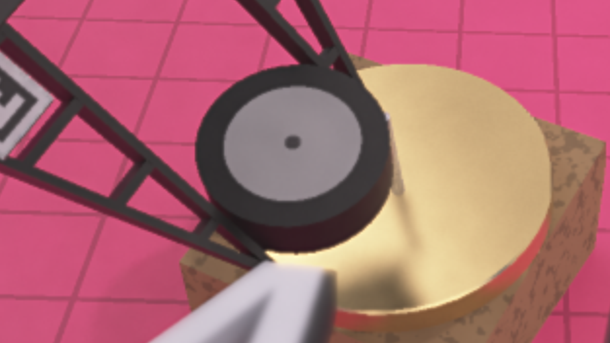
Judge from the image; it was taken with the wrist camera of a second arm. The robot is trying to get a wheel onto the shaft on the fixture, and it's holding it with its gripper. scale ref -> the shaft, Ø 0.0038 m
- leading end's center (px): [301, 174]
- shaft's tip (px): [382, 115]
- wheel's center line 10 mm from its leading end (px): [295, 152]
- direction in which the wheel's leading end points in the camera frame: [-0.02, 0.46, 0.89]
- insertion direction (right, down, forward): [0.06, 0.56, 0.83]
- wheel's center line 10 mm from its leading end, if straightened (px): [292, 148]
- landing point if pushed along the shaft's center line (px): [304, 185]
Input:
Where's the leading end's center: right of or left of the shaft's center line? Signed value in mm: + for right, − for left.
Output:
-23.7
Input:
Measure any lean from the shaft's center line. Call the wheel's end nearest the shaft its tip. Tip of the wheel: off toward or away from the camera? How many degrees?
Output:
Away, 8°
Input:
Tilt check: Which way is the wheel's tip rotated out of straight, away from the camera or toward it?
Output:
The tip is rotated 8° away from the camera.
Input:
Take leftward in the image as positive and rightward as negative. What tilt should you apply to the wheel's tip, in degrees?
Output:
-2°
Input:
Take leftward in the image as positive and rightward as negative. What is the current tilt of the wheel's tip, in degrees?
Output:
2°
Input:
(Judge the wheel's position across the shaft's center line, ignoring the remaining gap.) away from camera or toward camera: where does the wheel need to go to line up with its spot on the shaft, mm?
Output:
away from camera, 16.9 mm
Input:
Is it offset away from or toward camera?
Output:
Toward
